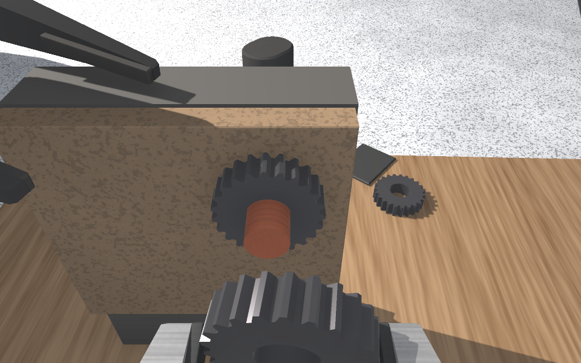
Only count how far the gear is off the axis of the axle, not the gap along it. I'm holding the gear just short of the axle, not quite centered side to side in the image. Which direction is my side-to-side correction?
Leftward.
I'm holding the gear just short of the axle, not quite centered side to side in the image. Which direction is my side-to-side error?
Rightward.
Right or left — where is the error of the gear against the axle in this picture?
Right
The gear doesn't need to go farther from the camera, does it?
Yes, it does.
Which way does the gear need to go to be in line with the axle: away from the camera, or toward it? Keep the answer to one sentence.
It needs to go away from the camera.
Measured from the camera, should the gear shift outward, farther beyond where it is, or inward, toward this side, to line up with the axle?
Outward
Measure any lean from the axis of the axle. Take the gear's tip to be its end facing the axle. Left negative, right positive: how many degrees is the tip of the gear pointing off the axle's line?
7°
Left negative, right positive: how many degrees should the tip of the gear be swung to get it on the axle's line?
-7°
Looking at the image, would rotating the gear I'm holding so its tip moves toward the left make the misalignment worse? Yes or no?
No
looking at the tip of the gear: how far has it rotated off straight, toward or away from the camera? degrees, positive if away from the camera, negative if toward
-4°
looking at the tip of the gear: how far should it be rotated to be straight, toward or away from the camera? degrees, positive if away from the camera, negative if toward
+4°
